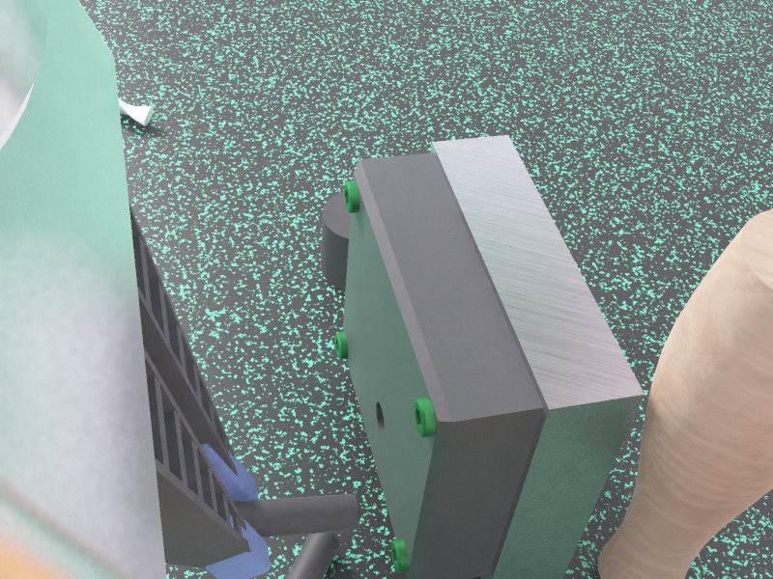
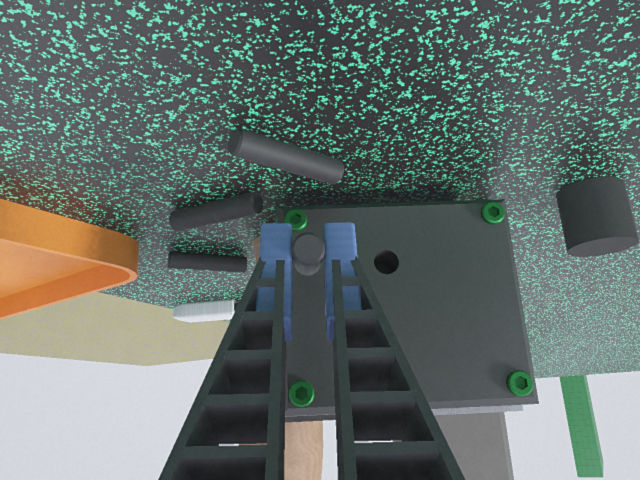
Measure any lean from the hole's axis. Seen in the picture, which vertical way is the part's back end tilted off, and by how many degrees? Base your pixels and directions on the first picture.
Up, 6°

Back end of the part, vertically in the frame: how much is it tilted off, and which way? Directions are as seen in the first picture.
6°, up

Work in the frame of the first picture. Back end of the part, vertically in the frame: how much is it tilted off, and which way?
6°, up

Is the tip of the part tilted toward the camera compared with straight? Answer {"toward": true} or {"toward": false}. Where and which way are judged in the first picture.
{"toward": false}

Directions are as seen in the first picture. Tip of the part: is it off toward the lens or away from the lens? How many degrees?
Away from the lens, 10°

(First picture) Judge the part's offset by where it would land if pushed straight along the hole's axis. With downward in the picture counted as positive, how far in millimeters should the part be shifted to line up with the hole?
-18 mm

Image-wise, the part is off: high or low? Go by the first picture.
Low

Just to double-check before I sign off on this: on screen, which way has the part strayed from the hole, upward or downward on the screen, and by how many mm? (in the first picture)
Downward, 18 mm

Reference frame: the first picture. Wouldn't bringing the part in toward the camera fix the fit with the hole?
No
